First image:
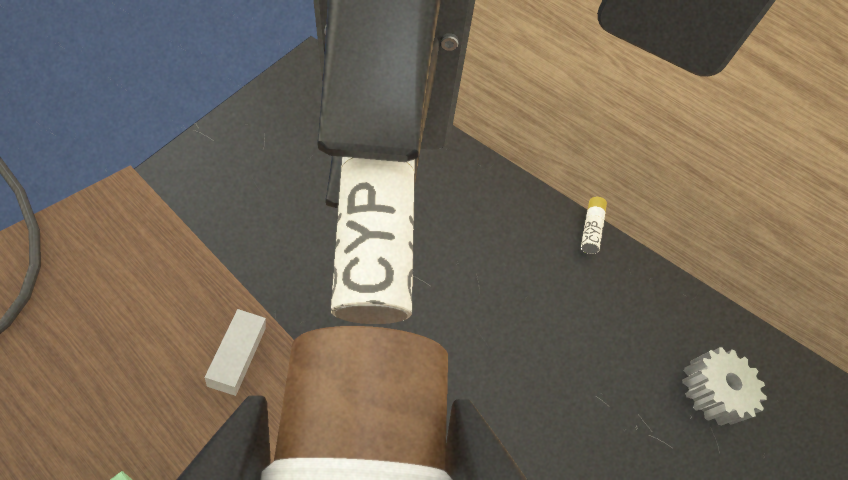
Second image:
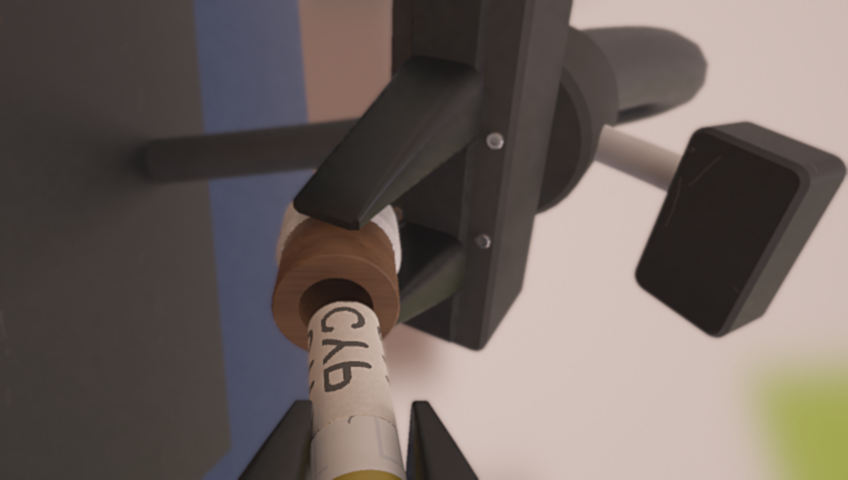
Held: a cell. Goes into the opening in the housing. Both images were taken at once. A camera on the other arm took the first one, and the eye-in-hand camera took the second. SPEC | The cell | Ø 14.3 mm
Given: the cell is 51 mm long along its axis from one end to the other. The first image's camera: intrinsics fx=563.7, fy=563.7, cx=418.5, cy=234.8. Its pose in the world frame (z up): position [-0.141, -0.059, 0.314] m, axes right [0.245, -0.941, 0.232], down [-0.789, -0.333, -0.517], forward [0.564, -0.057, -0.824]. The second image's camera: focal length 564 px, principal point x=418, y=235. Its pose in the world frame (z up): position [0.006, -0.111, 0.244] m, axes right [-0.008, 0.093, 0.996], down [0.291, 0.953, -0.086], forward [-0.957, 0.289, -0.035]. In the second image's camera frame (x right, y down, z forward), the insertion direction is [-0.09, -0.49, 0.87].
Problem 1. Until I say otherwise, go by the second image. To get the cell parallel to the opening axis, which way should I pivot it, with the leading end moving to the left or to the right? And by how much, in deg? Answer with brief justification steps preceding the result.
Leading end at x=343, y=327
30 mm back along its center line: x=355, y=452
If it were straight, that would be at x=339, y=448
The difference has a component of 16.9 px to the right
At about 6.37 px/mm, that's 16.9 / 6.37 = 2.7 mm
Its rear end leans asin(2.7 / 30) = 5° that way, so its leading end points to the left
Final answer: Right, 5°
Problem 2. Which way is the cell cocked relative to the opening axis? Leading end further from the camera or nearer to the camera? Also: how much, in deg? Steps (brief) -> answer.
Leading end at x=343, y=327
30 mm back along its center line: x=355, y=452
If it were straight, that would be at x=339, y=448
The difference has a component of 5.0 px further from the camera
At about 4.37 px/mm, that's 5.0 / 4.37 = 1.1 mm
Its rear end leans asin(1.1 / 30) = 2° that way, so its leading end points nearer to the camera
Final answer: Nearer, 2°
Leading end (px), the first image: x=371, y=315
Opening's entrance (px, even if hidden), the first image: x=370, y=350
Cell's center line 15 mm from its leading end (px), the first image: x=374, y=237
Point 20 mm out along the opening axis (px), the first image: x=379, y=248
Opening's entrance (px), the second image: x=336, y=308
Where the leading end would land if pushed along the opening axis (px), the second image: x=344, y=310
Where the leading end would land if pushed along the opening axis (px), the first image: x=368, y=347
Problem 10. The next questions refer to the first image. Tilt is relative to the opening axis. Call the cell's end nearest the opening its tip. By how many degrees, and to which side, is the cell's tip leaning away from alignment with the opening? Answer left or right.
3 degrees, right
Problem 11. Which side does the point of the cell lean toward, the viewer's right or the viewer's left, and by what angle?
The viewer's right, 3°
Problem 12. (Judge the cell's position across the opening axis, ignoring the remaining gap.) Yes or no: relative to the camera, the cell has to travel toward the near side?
No
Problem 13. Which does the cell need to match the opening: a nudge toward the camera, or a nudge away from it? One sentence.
It needs a nudge away from the camera.
